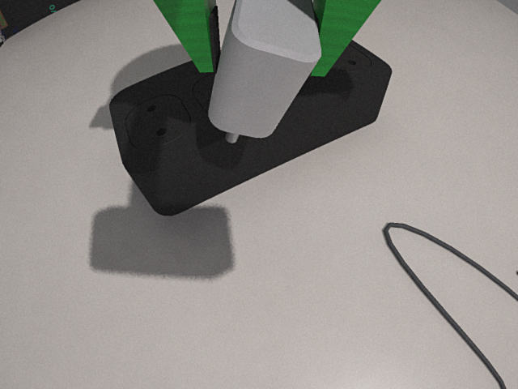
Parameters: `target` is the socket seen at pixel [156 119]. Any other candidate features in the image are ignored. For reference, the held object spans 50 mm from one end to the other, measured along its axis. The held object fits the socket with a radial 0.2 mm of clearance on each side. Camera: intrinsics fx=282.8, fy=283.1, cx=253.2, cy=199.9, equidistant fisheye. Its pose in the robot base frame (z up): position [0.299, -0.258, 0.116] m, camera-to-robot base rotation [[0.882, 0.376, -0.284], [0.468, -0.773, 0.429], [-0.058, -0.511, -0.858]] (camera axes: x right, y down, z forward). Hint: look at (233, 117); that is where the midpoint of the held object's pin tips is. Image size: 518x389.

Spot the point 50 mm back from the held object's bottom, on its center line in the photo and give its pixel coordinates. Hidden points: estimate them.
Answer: (279, 4)

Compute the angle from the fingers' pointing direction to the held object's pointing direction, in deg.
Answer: 20°

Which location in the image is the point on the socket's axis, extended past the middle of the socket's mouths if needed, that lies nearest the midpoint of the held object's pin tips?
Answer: (149, 104)

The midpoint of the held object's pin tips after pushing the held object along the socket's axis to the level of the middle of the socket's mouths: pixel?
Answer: (236, 134)

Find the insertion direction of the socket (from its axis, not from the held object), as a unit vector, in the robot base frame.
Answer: [0.00, 0.00, -1.00]

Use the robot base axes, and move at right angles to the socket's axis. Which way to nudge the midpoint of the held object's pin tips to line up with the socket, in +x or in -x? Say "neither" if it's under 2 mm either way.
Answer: -x

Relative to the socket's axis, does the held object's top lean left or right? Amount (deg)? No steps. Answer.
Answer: Right, 15°

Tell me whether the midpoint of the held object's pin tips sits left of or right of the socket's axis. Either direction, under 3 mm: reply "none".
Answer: Right

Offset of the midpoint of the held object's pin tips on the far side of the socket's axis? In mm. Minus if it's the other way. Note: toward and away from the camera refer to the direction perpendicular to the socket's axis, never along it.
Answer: -24.6

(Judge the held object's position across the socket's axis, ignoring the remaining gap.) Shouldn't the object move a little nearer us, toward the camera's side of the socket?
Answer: No

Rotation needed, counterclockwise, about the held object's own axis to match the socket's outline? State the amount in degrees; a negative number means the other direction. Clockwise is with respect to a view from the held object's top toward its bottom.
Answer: 30

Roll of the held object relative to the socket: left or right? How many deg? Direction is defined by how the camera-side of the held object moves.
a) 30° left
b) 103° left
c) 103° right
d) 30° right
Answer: a

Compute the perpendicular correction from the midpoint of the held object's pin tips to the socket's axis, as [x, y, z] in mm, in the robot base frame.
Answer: [-38.8, -5.8, 0.0]

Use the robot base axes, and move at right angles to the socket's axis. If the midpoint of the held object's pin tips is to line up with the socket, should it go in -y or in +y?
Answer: -y

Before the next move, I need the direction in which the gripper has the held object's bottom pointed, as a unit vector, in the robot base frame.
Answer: [-0.37, 0.00, -0.93]

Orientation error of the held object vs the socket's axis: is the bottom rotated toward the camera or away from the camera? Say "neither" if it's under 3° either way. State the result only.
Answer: Away

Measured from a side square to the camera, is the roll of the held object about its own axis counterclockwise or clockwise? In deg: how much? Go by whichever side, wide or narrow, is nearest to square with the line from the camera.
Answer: Counterclockwise, 11°
